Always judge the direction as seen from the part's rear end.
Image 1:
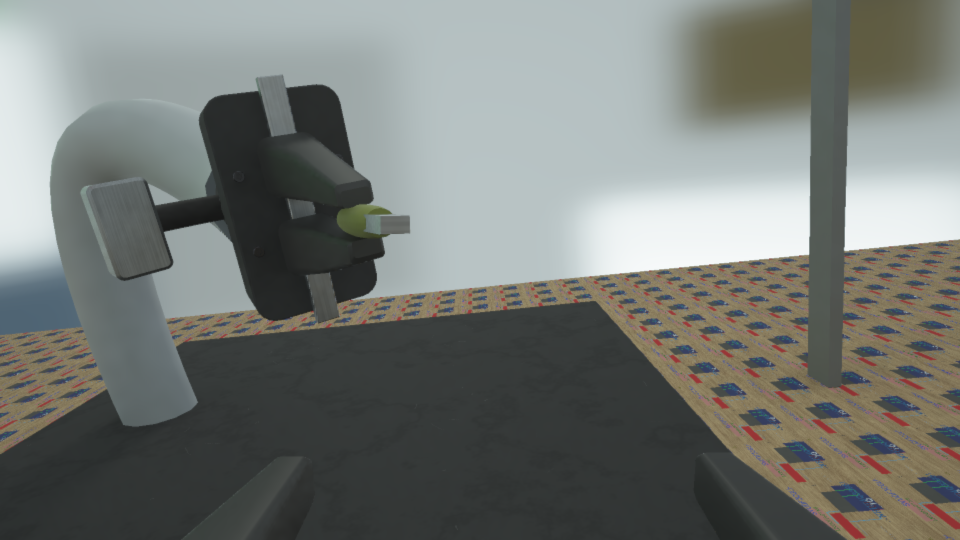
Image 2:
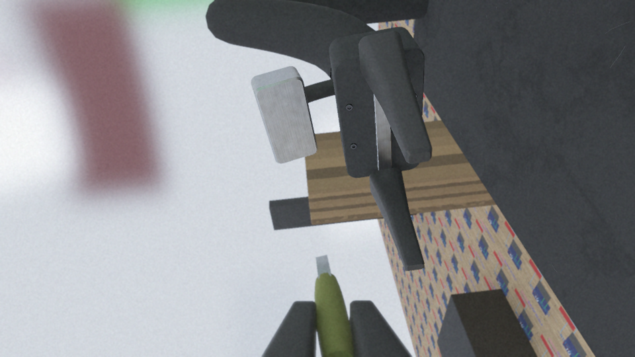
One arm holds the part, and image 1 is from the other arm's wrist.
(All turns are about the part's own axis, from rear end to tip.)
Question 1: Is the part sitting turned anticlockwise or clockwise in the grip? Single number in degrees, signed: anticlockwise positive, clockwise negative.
11.5
